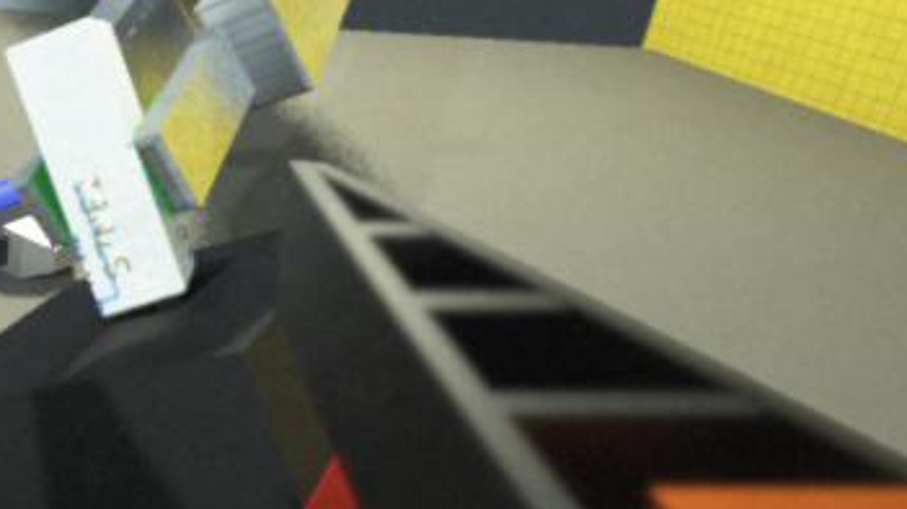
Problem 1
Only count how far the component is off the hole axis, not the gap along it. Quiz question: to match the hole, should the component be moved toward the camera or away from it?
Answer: Away from it

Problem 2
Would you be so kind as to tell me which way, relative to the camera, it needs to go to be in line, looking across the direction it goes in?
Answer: Away from the camera

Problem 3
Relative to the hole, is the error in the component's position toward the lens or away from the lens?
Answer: Toward the lens
